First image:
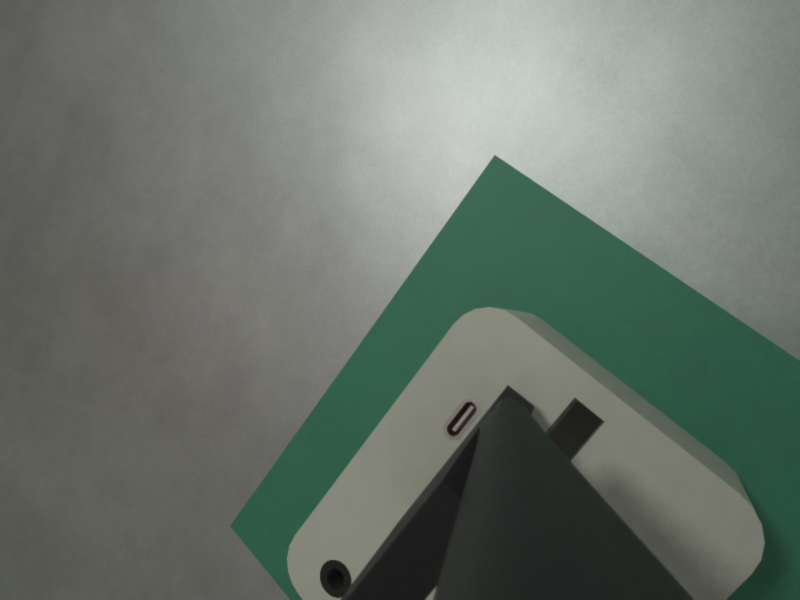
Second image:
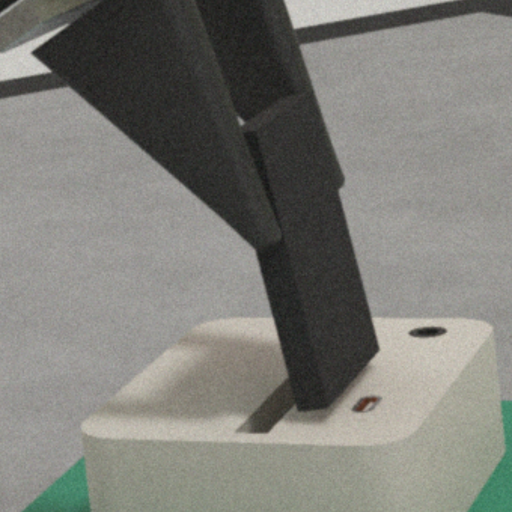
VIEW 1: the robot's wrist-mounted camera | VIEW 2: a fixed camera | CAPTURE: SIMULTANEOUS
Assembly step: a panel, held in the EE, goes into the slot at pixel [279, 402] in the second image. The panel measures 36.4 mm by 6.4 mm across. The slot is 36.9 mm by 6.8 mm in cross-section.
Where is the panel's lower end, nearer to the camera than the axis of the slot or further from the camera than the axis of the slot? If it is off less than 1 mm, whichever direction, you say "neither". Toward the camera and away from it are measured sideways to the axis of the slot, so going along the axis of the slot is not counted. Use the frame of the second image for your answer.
Further
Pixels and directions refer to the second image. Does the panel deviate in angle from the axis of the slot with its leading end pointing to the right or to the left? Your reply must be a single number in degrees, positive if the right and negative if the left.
+8
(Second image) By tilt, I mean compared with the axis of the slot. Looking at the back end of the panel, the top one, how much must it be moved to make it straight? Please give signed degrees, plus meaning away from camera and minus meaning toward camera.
-3°
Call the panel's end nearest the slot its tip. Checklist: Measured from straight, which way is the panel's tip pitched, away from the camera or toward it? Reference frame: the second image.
The tip is pitched 3° toward the camera.
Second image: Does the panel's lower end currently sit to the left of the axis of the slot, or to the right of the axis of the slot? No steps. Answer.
Right
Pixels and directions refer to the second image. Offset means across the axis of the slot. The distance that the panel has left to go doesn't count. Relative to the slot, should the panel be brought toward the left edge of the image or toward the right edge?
It should be brought toward the left edge.
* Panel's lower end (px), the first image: (465, 464)
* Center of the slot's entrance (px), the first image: (529, 480)
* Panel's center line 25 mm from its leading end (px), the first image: (434, 513)
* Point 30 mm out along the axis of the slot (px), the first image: (485, 527)
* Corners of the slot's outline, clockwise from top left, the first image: (574, 397), (604, 421), (485, 559), (460, 534)
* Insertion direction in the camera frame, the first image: [0.42, 0.05, 0.91]
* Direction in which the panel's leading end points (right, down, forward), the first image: [0.30, -0.04, 0.95]
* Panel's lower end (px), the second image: (340, 380)
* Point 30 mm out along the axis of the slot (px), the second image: (263, 254)
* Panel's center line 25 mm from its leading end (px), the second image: (308, 259)
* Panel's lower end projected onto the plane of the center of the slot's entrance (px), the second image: (342, 394)
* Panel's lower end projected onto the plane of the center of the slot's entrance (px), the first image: (469, 461)
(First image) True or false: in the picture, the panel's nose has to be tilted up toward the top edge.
False
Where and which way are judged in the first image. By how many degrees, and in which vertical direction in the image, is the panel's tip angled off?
5° up
